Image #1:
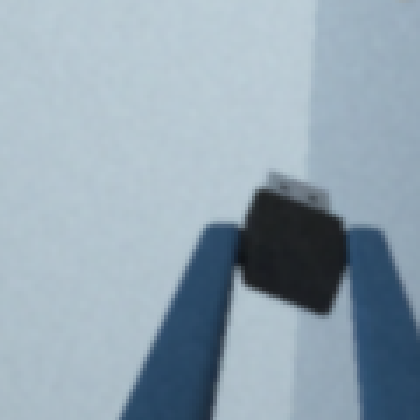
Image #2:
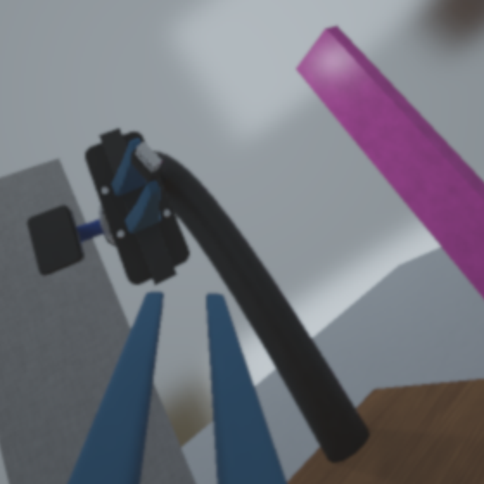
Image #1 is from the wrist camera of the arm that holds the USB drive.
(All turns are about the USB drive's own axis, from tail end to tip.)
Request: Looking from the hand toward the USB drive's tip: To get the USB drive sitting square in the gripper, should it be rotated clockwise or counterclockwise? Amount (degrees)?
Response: Counterclockwise, 19°
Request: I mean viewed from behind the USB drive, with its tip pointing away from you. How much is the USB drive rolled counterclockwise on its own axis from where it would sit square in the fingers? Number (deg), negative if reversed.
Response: -19
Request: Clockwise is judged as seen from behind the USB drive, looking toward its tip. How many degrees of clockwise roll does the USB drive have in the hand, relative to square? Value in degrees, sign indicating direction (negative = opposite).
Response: +19
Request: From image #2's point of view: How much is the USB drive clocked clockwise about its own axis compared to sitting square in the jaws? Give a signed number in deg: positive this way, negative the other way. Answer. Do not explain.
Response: -19
